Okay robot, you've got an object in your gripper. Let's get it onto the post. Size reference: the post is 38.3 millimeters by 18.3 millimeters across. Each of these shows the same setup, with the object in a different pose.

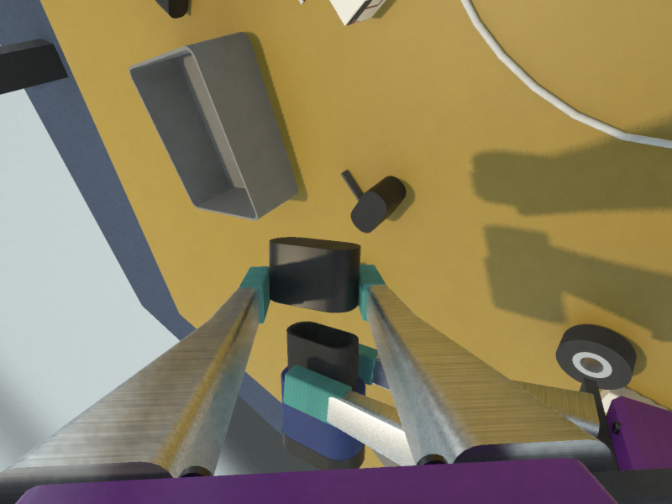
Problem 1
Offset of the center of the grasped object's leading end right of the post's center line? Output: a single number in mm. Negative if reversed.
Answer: -4.0
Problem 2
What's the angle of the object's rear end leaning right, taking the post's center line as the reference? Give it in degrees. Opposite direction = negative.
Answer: 2
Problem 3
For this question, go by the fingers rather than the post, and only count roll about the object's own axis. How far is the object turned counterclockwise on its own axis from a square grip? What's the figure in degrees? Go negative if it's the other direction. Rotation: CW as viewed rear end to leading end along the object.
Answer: -28
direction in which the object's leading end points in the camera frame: [-0.04, 0.98, 0.18]
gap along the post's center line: 19.6 mm

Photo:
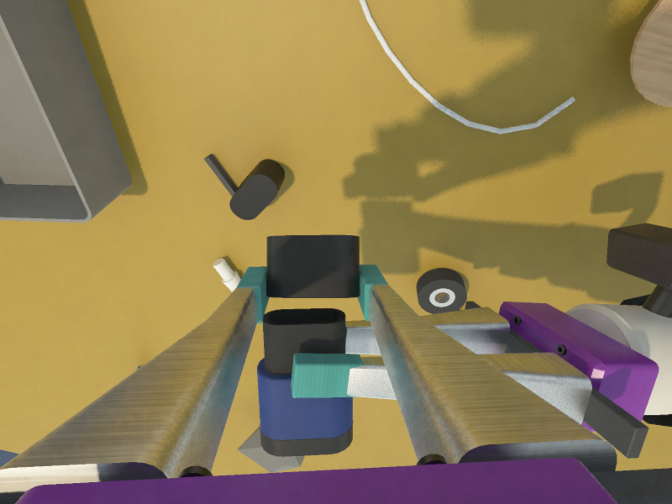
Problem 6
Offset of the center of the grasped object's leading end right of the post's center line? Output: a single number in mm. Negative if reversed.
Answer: 4.2
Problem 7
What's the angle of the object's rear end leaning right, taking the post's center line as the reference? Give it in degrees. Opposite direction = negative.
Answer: 1
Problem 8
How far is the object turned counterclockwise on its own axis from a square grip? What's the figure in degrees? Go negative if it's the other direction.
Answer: -10
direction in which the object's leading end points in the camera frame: [0.00, 1.00, -0.05]
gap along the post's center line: 9.9 mm
